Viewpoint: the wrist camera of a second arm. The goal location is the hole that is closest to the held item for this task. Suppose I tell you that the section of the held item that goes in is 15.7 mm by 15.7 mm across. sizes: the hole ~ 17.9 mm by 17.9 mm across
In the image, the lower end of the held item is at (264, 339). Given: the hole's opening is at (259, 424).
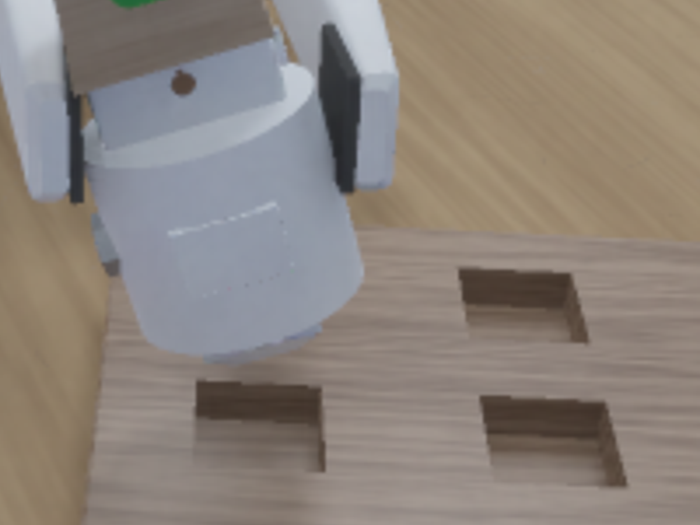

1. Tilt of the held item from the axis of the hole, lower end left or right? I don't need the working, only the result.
Right
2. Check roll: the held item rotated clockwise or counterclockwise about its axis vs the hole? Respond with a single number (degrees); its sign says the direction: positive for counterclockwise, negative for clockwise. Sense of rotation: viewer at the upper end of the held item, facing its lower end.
7
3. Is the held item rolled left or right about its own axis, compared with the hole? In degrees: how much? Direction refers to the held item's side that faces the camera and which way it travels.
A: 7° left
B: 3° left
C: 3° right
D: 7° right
D
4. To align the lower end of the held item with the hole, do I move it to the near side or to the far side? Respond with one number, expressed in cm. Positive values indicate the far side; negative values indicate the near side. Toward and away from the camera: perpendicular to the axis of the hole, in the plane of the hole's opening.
-0.18
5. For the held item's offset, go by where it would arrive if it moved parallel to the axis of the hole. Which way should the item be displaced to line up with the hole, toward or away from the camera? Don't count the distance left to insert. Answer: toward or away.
toward
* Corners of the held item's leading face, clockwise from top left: (231, 330), (289, 314), (298, 348), (238, 365)
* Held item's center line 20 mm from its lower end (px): (226, 217)
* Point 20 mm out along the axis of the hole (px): (268, 309)
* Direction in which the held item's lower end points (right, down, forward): [0.28, 0.80, 0.52]
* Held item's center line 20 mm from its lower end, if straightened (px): (274, 215)
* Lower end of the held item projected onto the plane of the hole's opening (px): (257, 416)
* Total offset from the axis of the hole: 0.18 cm
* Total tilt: 18°
